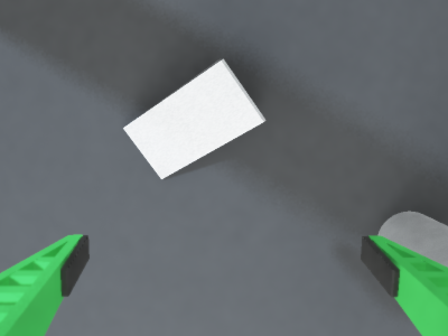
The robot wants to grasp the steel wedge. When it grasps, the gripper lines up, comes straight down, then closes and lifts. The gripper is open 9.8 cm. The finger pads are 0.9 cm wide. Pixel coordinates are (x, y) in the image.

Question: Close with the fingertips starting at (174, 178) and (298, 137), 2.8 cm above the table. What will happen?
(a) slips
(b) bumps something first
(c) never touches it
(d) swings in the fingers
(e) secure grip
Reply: c
